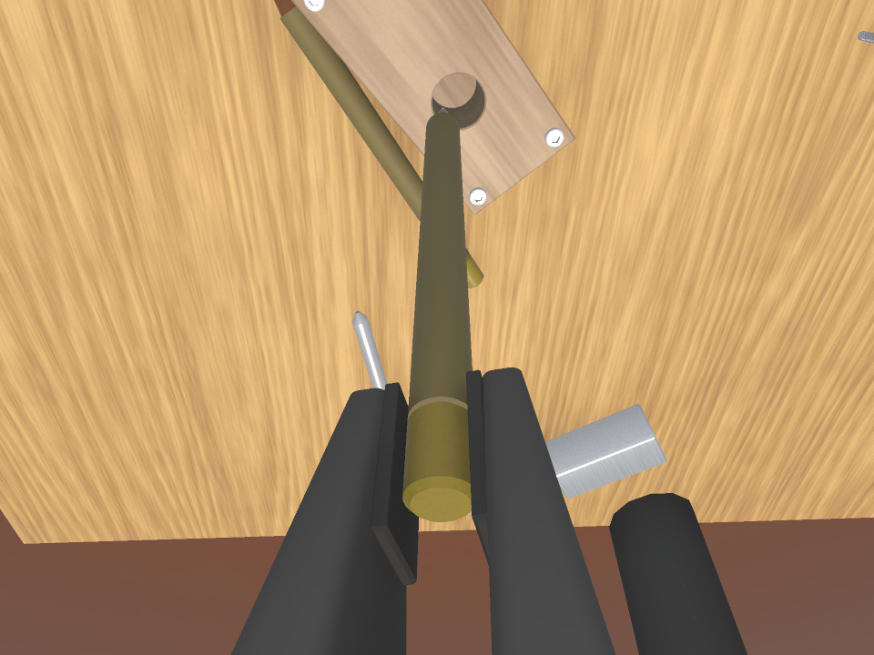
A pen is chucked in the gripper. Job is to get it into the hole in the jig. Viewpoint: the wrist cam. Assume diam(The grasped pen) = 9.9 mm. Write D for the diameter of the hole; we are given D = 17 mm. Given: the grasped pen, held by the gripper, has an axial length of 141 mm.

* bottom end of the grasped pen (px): (442, 109)
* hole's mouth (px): (458, 102)
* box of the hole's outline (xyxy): [432, 73, 485, 129]
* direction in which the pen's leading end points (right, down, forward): [0.01, -0.65, 0.76]
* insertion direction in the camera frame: [-0.05, -0.58, 0.81]
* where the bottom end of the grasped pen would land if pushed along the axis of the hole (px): (442, 106)
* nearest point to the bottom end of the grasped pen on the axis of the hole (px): (459, 104)

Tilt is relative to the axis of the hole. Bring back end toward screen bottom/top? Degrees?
Toward screen top, 4.9°

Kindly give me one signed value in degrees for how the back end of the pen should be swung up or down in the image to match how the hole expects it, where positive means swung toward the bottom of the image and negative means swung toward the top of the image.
-4.9°

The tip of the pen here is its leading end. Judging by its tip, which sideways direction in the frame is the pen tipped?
Right

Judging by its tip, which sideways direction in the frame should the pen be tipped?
Left

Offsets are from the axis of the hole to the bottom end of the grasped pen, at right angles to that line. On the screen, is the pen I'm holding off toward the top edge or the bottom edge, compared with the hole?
bottom

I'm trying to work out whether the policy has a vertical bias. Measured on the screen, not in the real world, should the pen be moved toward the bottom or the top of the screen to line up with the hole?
Top
